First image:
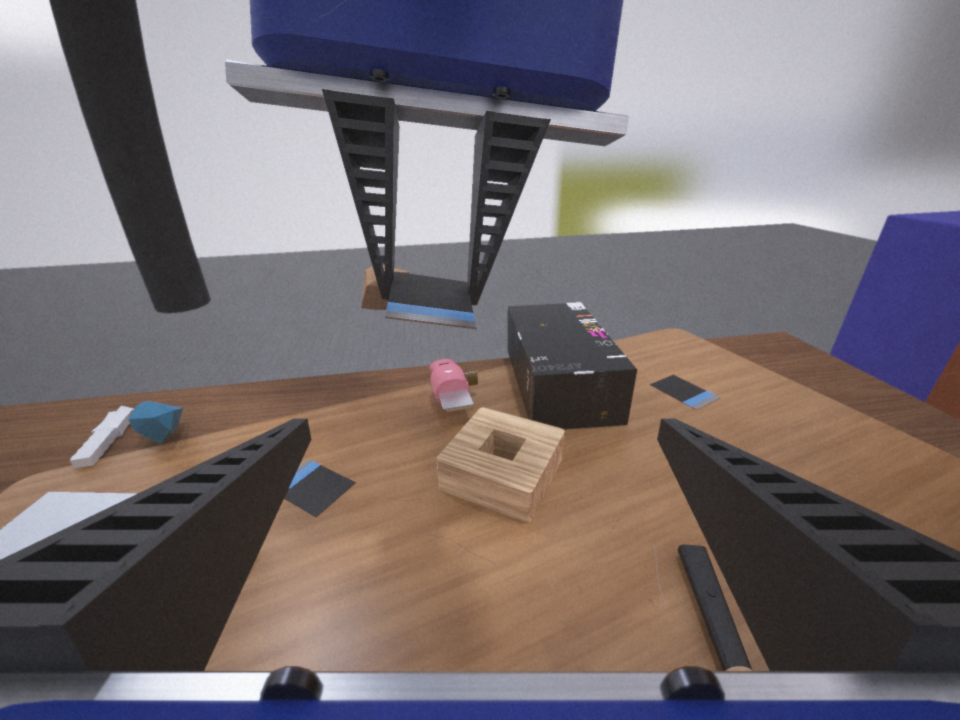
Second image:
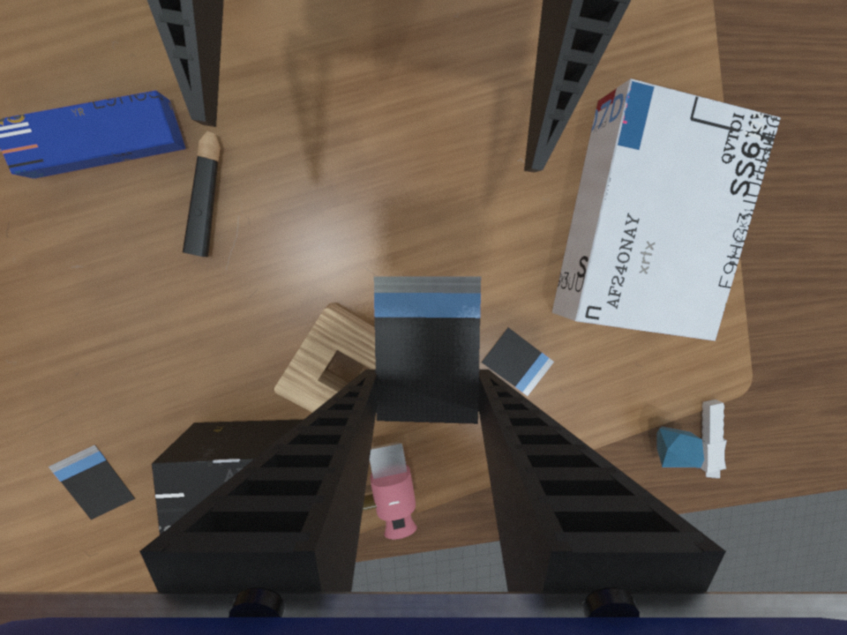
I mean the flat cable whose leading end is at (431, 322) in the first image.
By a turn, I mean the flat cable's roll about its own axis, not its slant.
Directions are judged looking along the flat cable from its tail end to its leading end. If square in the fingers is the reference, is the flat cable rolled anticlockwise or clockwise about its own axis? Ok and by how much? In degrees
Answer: 4.2° anticlockwise
